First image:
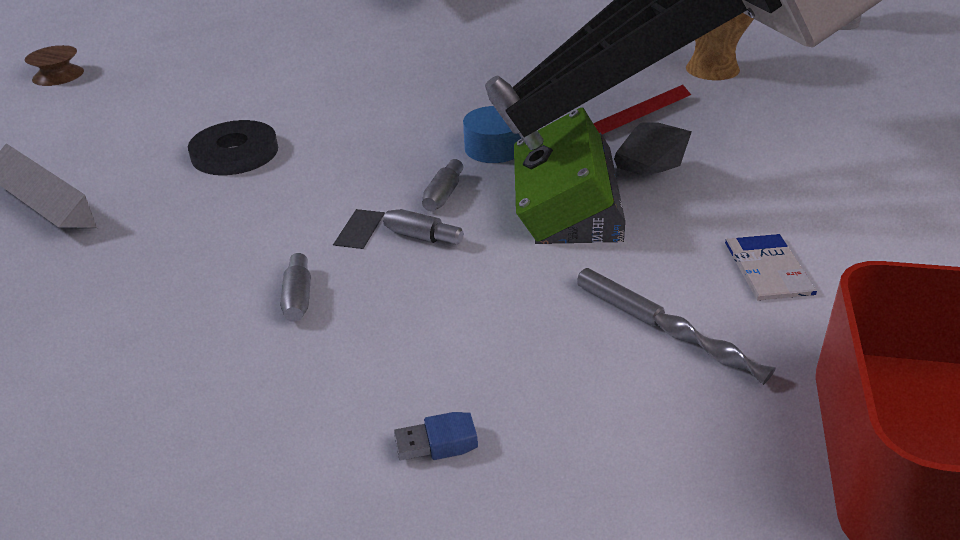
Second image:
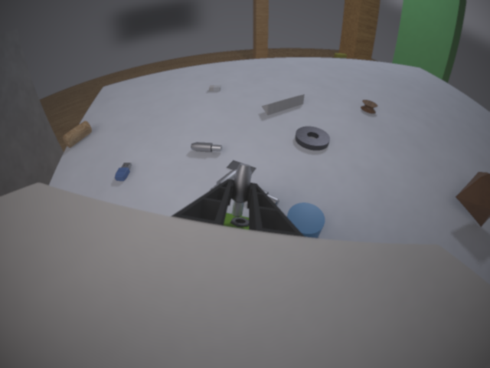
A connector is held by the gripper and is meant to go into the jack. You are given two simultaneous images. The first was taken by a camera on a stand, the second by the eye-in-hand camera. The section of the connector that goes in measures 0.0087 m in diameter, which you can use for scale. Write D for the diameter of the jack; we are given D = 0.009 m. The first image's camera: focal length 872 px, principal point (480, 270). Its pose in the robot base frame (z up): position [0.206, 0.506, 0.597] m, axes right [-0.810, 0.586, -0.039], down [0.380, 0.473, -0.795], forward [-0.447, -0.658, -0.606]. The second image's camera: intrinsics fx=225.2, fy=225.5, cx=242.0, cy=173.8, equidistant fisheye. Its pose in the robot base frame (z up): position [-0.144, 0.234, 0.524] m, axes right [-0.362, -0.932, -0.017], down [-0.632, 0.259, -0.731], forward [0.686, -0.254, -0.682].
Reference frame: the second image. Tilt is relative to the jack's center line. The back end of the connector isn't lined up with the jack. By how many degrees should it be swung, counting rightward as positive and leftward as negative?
-2°

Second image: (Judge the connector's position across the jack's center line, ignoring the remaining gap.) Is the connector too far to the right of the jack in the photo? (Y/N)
N

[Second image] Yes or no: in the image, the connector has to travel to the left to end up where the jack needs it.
No

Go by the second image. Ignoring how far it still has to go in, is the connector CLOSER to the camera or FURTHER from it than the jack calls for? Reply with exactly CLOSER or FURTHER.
CLOSER

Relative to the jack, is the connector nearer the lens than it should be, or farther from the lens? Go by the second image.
Nearer

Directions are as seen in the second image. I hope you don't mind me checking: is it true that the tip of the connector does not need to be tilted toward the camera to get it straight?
Yes

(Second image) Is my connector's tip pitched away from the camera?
No.
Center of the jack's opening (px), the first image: (536, 155)
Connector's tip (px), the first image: (537, 145)
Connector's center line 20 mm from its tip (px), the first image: (516, 115)
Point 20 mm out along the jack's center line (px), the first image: (516, 126)
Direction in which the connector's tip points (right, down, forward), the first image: [0.56, 0.68, 0.47]
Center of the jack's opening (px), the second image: (240, 221)
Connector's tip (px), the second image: (236, 215)
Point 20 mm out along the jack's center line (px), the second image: (243, 198)
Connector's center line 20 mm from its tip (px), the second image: (240, 192)
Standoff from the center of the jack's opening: 6.2 mm
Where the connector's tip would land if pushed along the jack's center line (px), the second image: (235, 222)
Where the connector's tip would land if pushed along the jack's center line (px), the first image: (543, 154)

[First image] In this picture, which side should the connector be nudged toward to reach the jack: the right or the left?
It should be nudged toward the left.

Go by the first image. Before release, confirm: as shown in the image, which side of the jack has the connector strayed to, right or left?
Right
